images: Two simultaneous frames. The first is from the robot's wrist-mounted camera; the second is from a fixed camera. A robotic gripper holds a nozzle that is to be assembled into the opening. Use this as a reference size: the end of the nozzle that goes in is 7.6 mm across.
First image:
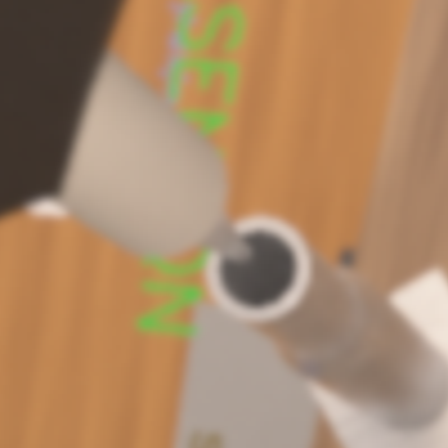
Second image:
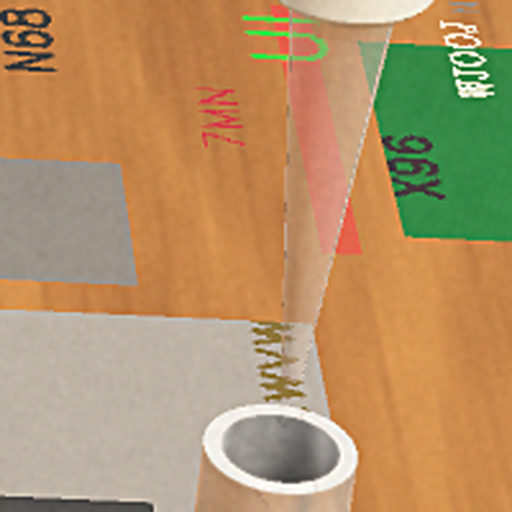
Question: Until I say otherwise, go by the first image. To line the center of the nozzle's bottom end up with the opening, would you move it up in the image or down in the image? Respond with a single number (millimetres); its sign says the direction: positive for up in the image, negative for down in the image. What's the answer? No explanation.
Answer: 0
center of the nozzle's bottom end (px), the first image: [244, 254]
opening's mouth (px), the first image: [257, 268]
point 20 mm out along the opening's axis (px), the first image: [213, 234]
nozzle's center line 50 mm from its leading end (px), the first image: [106, 149]
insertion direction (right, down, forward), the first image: [0.36, 0.17, 0.92]
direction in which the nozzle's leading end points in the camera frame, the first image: [0.36, 0.16, 0.92]
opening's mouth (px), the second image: [280, 448]
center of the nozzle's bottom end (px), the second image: [291, 376]
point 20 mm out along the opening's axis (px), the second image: [312, 218]
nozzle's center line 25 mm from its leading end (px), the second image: [332, 80]
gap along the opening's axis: 7 mm
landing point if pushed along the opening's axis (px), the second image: [281, 451]
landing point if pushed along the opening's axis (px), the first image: [258, 265]
